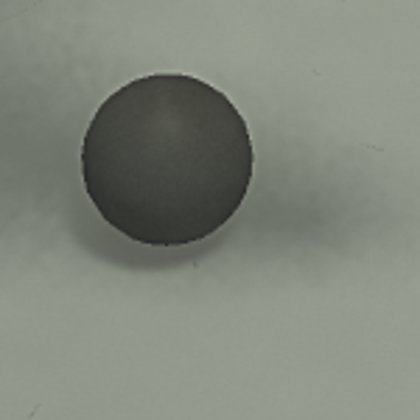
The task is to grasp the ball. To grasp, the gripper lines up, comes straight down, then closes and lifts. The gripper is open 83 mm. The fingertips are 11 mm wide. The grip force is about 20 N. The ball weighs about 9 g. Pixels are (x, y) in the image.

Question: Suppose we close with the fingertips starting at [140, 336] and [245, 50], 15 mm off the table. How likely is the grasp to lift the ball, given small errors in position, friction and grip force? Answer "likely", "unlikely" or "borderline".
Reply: likely
